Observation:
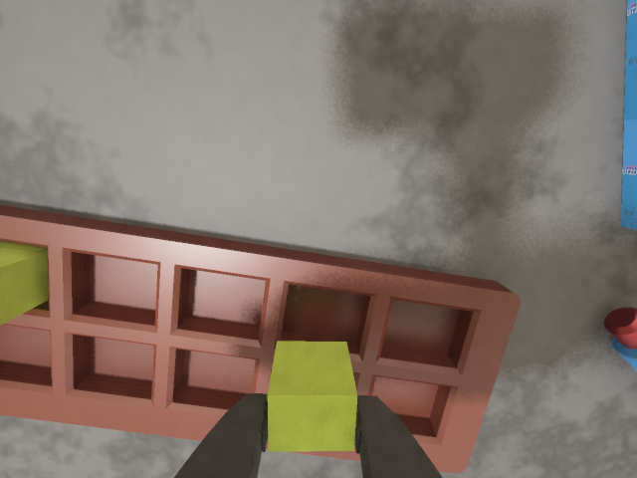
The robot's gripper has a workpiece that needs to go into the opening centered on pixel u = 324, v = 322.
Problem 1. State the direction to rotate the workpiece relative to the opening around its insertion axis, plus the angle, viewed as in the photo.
clockwise, 8°
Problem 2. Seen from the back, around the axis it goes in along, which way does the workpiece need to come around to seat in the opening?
Clockwise
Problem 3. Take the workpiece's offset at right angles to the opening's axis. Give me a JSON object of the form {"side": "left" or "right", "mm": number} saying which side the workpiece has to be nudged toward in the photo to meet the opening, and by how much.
{"side": "right", "mm": 5.5}
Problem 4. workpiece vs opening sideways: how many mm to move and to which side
5.5 mm, right
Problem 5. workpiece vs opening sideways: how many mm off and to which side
5.5 mm, left
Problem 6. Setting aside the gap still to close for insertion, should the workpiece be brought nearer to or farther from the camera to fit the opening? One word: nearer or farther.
nearer
